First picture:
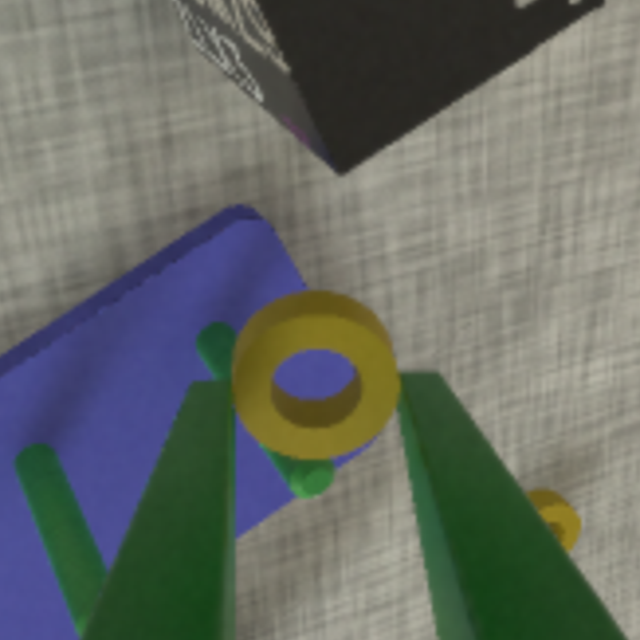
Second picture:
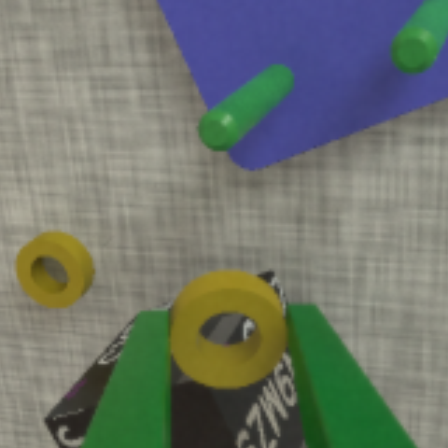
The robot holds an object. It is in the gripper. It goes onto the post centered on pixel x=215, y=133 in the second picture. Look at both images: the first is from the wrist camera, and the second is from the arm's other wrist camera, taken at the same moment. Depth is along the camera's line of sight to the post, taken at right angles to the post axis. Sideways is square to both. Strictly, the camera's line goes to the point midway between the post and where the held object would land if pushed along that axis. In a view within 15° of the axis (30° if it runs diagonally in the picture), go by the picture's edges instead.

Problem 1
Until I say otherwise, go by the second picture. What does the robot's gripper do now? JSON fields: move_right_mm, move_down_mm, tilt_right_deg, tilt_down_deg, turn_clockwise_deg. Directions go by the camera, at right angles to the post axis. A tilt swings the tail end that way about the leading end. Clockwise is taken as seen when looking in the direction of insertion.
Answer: {"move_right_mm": -4.8, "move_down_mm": -25.0, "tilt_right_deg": -21, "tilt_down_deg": -3, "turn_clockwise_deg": 0}
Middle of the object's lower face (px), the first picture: [313, 361]
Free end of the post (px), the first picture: [316, 482]
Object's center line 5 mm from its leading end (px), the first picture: [316, 385]
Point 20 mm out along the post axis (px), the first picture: [390, 585]
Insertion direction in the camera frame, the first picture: [-0.42, -0.47, 0.77]
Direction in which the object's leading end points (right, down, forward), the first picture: [-0.08, -0.47, 0.88]
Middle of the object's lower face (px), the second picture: [226, 318]
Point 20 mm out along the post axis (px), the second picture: [165, 174]
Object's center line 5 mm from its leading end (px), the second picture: [228, 336]
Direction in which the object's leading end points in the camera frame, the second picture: [-0.08, -0.47, 0.88]
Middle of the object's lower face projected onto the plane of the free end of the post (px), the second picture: [246, 289]
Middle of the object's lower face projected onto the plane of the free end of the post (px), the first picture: [275, 315]
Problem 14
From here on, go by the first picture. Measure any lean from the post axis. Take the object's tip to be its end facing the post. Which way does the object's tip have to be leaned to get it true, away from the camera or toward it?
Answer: Toward
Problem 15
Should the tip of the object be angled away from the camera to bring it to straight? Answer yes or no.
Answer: no
